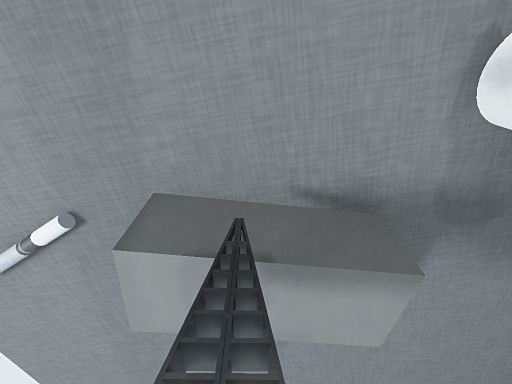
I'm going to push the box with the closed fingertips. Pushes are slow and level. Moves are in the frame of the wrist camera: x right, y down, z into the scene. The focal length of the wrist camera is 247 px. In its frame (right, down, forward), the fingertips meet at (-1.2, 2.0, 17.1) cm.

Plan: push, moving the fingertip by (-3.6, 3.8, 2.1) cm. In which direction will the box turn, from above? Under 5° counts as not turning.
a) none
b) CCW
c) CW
b

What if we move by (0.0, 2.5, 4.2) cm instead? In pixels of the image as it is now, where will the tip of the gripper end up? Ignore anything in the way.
(242, 244)

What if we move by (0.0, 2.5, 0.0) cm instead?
(239, 258)
